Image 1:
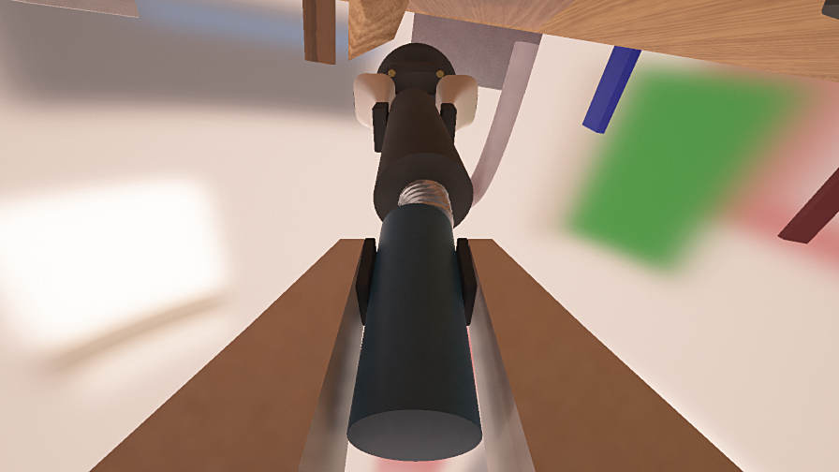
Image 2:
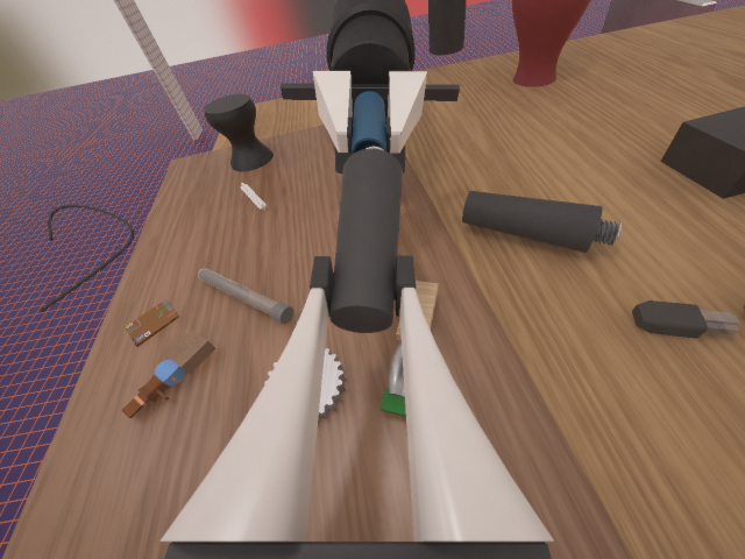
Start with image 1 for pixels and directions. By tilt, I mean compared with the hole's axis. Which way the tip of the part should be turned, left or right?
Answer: It should be turned to the left.
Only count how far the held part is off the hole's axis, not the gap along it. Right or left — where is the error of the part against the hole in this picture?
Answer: Right
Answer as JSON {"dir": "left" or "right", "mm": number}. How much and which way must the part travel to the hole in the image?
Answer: {"dir": "left", "mm": 2.8}
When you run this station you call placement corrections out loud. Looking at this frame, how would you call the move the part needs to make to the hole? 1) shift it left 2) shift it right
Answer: 1
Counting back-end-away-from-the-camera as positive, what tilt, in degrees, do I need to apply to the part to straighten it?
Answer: 2 degrees
